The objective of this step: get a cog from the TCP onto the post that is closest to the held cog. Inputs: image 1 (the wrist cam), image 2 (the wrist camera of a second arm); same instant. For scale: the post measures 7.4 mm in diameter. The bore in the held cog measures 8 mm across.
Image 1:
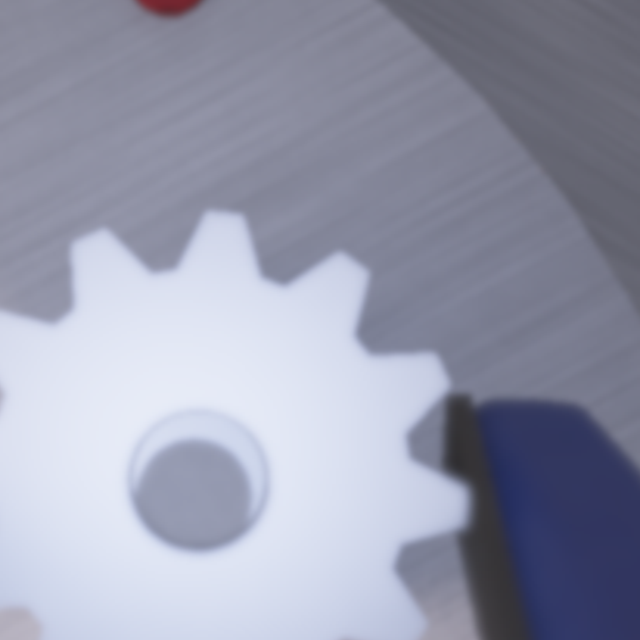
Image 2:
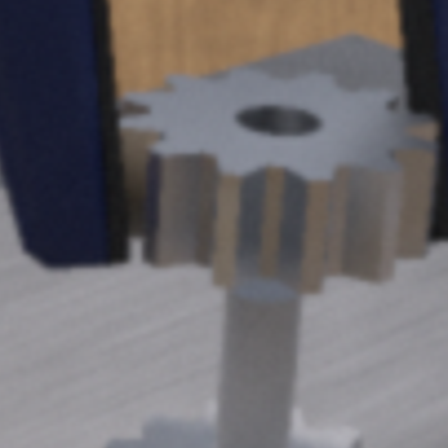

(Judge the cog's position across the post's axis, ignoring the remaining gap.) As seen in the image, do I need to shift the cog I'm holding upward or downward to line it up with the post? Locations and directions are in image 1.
downward

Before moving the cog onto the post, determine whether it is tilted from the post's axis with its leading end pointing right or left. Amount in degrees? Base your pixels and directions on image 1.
0 deg

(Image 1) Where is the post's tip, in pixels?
[193, 496]

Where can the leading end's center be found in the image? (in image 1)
[198, 478]

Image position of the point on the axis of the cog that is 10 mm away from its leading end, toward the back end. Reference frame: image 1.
[198, 481]

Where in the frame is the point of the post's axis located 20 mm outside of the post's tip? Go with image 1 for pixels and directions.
[195, 498]

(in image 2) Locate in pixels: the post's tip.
[264, 285]

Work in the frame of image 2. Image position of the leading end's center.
[270, 228]

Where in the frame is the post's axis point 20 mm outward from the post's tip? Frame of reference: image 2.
[280, 88]

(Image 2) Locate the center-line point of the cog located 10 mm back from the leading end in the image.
[278, 128]

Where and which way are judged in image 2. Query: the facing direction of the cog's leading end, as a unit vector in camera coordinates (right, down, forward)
[-0.09, 0.92, 0.39]

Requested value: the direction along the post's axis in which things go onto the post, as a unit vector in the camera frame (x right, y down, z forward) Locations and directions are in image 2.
[-0.09, 0.91, 0.40]

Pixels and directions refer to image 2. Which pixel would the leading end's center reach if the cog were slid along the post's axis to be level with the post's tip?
[265, 290]

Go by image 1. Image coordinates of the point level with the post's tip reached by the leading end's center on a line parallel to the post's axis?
[198, 478]
